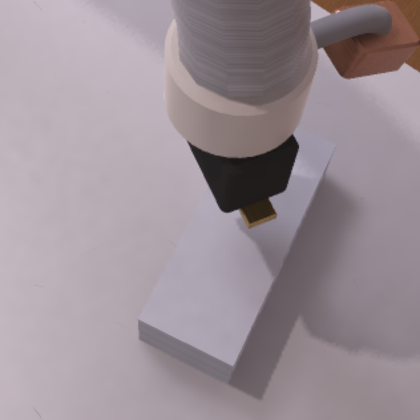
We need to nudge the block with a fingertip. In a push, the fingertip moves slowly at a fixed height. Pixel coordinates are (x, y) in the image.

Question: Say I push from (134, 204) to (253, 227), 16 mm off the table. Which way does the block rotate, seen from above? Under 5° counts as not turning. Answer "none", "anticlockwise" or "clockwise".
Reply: clockwise

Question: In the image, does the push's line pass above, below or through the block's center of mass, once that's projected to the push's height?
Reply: Above it

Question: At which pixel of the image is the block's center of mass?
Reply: (239, 240)

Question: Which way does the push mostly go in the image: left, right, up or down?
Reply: right
